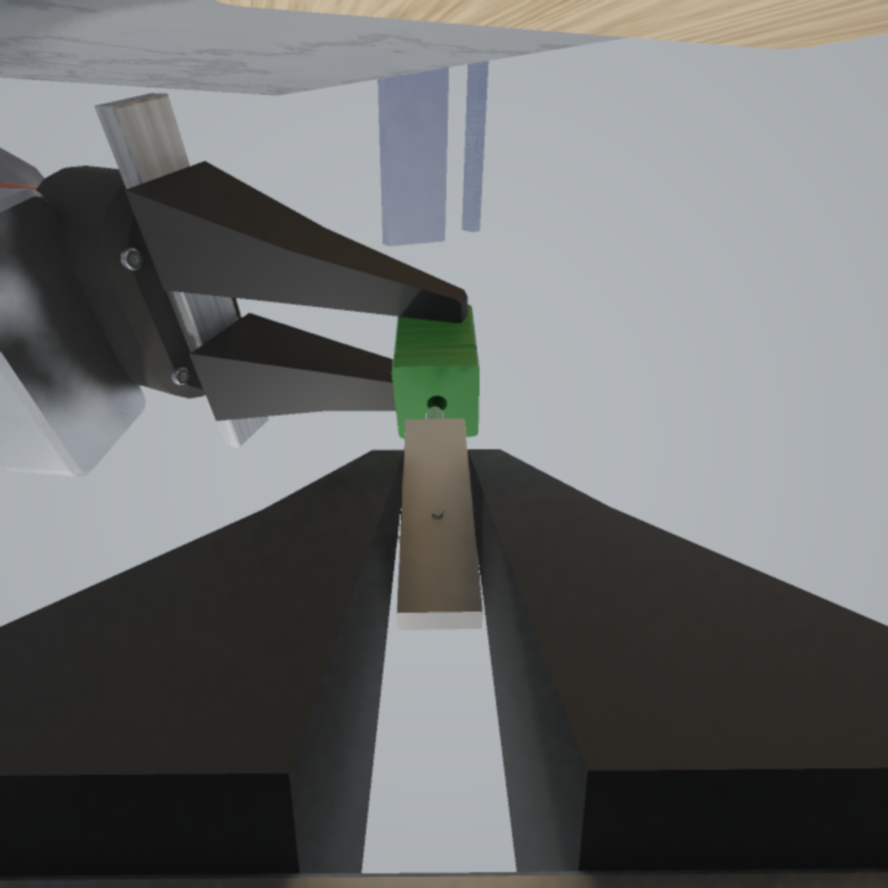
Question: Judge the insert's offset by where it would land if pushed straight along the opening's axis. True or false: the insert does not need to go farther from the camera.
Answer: False

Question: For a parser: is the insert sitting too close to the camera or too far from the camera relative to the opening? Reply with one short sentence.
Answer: It is too close to the camera.

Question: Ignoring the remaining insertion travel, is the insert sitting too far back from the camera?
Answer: No.

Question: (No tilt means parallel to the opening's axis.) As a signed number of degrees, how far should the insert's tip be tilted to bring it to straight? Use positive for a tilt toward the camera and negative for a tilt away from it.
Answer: +3°
